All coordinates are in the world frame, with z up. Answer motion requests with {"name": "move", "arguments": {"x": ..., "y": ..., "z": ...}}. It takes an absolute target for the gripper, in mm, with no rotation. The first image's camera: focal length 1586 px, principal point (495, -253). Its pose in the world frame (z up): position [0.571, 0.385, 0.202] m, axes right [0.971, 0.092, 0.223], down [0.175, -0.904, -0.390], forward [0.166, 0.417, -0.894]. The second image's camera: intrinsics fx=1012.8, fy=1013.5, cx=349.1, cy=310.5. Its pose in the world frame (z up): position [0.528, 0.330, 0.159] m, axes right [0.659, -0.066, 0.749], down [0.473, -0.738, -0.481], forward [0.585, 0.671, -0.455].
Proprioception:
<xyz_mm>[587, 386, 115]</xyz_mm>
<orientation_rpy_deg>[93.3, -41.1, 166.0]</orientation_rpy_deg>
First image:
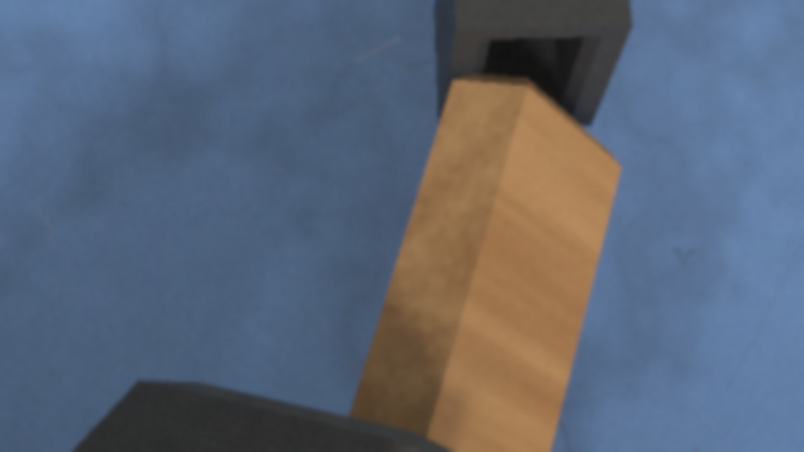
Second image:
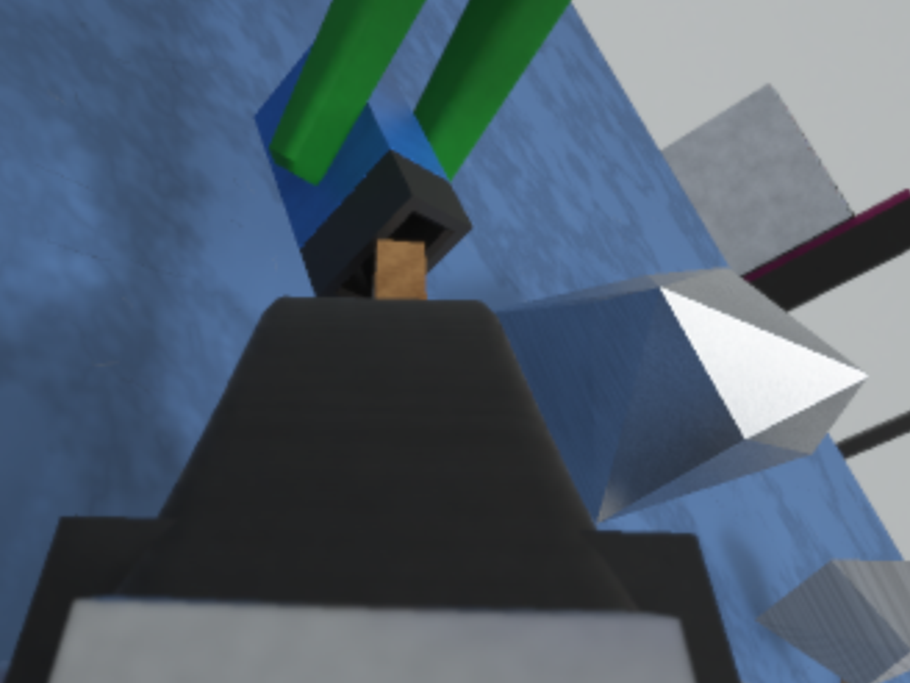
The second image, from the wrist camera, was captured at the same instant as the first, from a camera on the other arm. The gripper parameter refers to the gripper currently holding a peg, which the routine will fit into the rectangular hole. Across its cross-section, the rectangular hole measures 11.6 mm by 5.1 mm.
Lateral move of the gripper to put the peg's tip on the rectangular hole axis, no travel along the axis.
{"name": "move", "arguments": {"x": 586, "y": 386, "z": 116}}
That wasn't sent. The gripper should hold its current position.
{"name": "move", "arguments": {"x": 587, "y": 386, "z": 115}}
